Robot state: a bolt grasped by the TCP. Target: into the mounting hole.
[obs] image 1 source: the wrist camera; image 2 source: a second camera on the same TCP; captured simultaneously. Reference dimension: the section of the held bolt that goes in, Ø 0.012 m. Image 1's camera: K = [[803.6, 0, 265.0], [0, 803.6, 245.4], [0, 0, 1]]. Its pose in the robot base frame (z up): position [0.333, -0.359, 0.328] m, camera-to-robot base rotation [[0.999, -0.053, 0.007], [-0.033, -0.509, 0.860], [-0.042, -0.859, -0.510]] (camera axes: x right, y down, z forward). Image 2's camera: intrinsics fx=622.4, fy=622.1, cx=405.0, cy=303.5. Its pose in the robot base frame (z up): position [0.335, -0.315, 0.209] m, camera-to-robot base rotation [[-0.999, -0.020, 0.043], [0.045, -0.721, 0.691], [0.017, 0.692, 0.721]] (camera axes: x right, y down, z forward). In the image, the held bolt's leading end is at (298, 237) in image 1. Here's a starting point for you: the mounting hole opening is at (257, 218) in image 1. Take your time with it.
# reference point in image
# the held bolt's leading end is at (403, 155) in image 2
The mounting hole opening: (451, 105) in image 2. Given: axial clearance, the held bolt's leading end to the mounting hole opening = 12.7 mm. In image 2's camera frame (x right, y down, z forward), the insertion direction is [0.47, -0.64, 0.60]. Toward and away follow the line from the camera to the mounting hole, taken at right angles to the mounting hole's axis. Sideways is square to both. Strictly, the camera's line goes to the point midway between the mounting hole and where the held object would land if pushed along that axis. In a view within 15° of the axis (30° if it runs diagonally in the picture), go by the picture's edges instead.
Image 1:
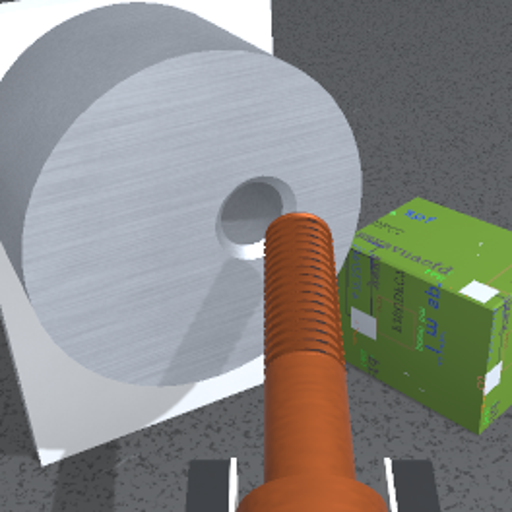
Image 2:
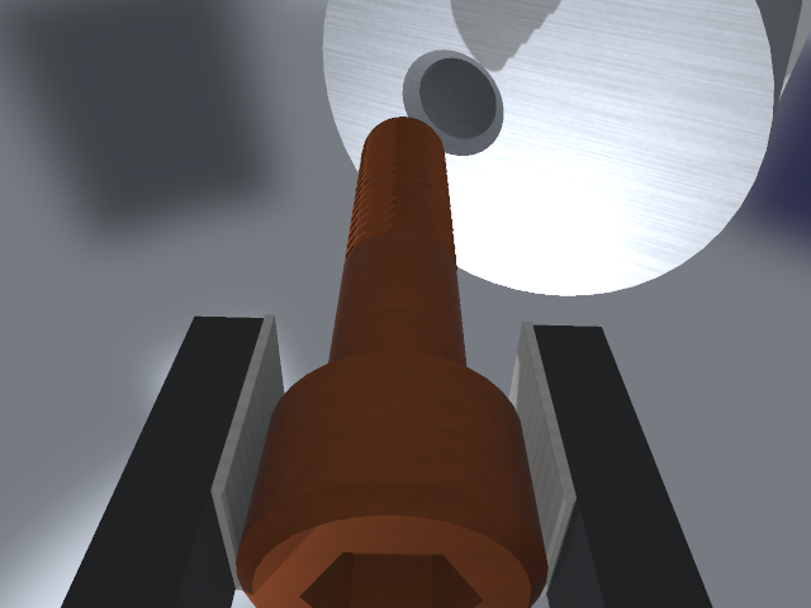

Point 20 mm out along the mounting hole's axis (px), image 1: (312, 267)
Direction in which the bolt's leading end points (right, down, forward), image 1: [0.00, -0.65, 0.76]
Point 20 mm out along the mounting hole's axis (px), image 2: (386, 173)
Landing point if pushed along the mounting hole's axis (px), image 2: (442, 114)
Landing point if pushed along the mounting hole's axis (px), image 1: (263, 207)
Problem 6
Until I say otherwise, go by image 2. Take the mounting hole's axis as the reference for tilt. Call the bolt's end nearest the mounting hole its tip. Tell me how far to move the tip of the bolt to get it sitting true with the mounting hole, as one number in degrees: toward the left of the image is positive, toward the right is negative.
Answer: -15.5°
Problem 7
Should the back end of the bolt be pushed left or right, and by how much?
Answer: Left, 15.5°
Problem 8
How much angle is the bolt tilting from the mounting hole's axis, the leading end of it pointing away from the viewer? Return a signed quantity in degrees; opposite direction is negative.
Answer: 25.6
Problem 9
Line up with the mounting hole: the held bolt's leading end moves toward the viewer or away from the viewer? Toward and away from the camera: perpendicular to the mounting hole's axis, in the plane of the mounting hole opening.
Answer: Toward
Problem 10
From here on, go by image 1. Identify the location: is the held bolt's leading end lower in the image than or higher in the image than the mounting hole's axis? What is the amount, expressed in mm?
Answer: Higher, 2 mm
